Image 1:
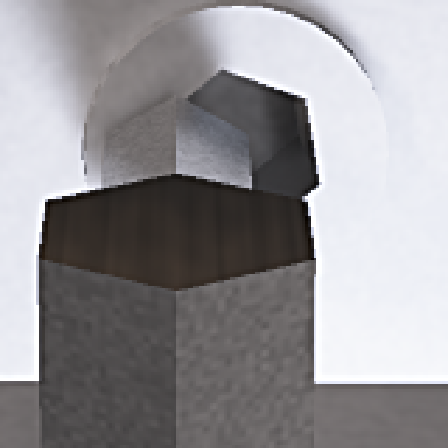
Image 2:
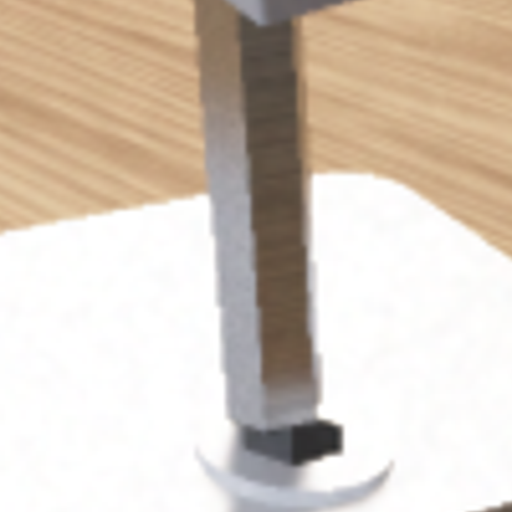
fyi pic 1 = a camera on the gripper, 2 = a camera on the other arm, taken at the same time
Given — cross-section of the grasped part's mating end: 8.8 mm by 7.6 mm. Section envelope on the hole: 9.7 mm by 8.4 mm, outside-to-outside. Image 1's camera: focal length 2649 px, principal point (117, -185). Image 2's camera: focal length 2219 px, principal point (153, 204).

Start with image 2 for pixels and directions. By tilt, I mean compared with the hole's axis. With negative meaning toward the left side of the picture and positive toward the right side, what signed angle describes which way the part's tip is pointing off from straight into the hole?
+6.4°
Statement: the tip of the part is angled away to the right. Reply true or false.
true
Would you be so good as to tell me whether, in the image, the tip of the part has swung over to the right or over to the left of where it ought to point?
It has swung 6.4° over to the right.
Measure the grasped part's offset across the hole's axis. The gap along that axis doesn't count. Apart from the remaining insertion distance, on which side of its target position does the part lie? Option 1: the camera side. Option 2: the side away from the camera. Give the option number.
2
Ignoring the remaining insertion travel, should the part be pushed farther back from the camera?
No.
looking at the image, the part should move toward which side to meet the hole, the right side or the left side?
the right side
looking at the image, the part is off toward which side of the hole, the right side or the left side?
the left side
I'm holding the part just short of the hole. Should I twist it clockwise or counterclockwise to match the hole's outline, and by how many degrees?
Counterclockwise, 9.4 degrees.
